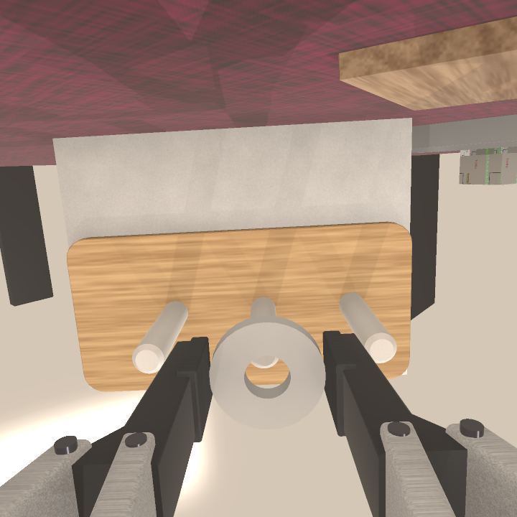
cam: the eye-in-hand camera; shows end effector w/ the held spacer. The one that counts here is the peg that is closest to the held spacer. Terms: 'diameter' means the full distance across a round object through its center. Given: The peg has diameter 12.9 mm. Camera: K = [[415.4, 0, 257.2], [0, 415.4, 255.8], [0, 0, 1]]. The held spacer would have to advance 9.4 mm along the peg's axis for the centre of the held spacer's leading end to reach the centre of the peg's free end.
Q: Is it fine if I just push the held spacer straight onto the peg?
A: Yes. It's lined up and straight, so slide it straight on.
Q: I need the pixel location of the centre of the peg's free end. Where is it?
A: [263, 355]
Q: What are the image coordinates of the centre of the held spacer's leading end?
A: [267, 368]
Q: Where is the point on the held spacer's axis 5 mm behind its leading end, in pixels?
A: [267, 374]
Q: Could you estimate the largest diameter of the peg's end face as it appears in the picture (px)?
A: 23
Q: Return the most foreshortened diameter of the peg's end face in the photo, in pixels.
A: 22
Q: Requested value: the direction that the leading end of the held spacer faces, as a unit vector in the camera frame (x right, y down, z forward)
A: [0.01, -0.20, 0.98]
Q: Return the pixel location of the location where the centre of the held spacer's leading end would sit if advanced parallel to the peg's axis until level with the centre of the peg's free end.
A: [266, 356]
